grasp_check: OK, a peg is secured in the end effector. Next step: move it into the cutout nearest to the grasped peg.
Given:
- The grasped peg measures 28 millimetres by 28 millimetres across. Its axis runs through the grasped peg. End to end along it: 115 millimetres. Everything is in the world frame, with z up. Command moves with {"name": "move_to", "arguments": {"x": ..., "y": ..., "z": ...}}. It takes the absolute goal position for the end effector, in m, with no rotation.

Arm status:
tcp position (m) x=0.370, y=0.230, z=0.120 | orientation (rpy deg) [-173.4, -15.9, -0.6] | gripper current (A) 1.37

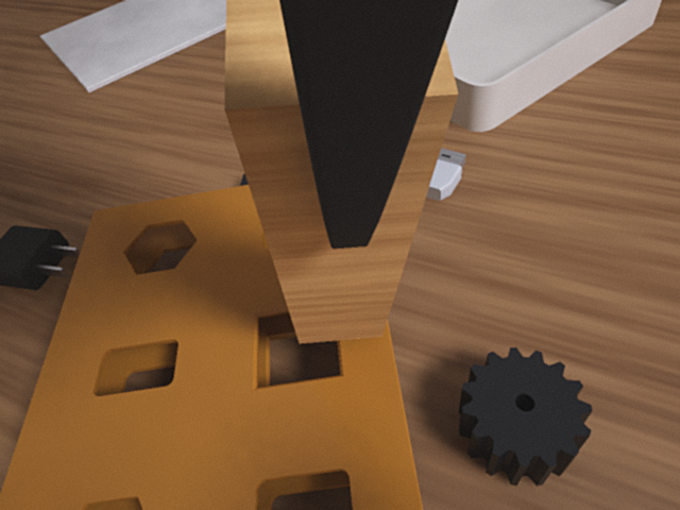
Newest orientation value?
[-173.4, -15.9, -0.6]
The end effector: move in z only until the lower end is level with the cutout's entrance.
{"name": "move_to", "arguments": {"x": 0.370, "y": 0.230, "z": 0.113}}
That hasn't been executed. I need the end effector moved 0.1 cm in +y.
{"name": "move_to", "arguments": {"x": 0.370, "y": 0.231, "z": 0.120}}
